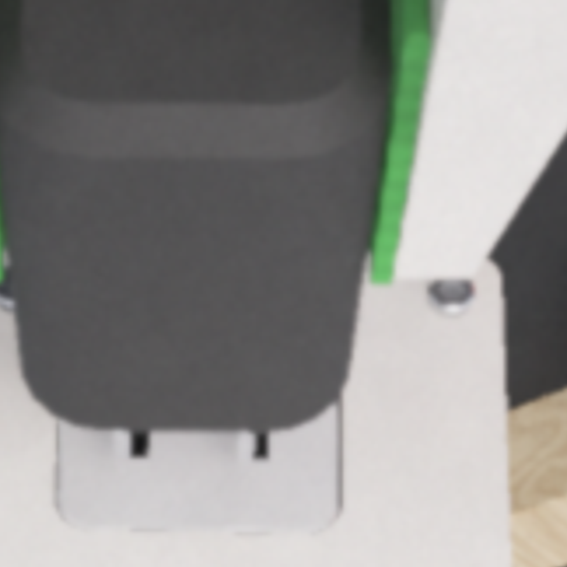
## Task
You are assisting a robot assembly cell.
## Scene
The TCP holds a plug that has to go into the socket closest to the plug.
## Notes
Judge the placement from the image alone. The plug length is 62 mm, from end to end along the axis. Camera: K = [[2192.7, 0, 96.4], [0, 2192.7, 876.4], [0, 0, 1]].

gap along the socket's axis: 3.2 mm
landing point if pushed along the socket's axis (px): (183,451)
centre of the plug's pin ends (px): (184,435)
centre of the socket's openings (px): (199,430)
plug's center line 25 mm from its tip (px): (186,291)
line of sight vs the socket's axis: 32°
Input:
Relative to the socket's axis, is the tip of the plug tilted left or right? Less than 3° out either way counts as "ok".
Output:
ok
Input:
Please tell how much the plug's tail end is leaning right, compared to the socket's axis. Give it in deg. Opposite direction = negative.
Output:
0
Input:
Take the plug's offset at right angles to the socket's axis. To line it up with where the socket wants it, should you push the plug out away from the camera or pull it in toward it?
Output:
Push out
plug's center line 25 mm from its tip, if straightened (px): (186,291)
